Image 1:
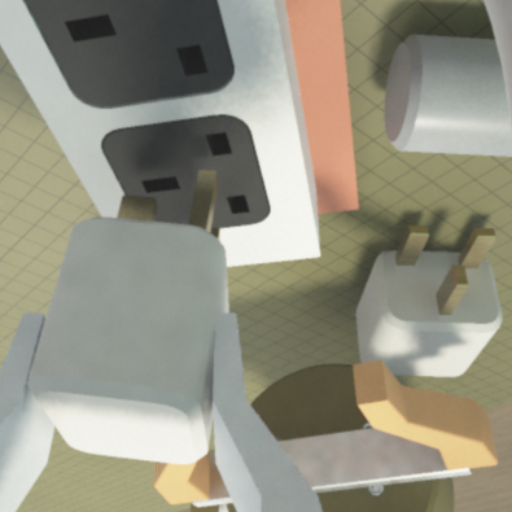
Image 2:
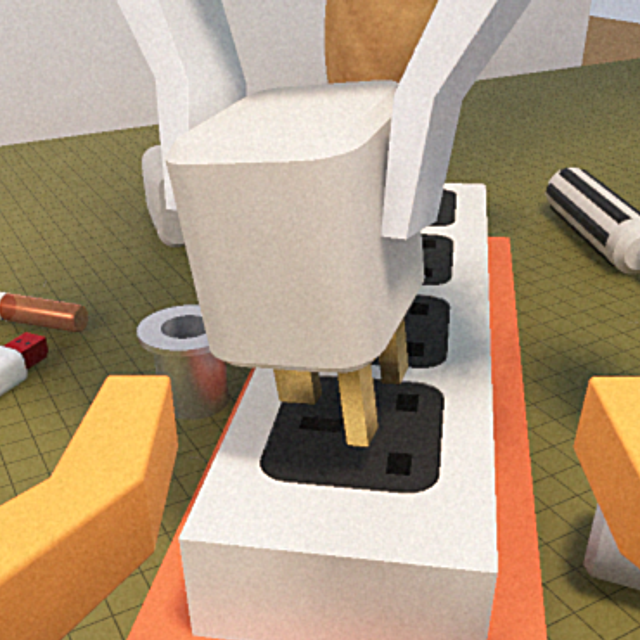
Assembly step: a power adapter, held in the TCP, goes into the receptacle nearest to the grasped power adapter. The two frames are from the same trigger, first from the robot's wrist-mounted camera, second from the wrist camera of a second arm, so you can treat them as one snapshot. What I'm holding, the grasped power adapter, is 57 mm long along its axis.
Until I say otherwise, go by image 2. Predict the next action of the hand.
Swing the power adapter's back end 7.1° to the right, pivoting on its tip. Turn it 11.0° anticlockwise, as seen from its back end. Shift the power adapter 4.6 mm to the right. Then guide it straight in.

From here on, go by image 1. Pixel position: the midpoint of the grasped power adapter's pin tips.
[171, 203]

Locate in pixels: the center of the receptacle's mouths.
[190, 181]

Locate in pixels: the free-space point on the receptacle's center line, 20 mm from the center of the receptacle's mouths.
[187, 248]

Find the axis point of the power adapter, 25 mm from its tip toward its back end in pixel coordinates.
[152, 293]

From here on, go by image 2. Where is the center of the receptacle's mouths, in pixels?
[357, 427]

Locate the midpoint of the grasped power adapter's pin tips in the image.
[335, 402]

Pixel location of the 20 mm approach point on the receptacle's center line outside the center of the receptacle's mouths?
[358, 341]

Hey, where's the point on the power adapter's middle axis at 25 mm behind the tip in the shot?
[318, 289]

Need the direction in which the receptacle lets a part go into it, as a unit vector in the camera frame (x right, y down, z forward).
[0.01, 0.83, 0.55]

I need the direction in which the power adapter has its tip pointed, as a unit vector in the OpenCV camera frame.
[0.13, 0.83, 0.54]

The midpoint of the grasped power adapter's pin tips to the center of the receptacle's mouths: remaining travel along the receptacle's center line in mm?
5.9 mm

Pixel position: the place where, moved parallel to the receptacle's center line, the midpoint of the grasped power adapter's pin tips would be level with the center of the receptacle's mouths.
[335, 426]

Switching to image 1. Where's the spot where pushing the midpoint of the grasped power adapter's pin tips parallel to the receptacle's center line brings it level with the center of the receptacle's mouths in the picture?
[172, 184]

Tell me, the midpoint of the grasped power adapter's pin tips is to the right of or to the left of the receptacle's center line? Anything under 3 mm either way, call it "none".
Left

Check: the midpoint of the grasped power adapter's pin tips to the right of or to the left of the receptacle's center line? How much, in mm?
4.3 mm left

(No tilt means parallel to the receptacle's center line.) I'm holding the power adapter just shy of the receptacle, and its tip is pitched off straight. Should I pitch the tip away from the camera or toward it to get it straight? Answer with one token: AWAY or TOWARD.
AWAY

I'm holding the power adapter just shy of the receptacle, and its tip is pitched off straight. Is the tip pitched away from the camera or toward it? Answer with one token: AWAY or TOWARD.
TOWARD
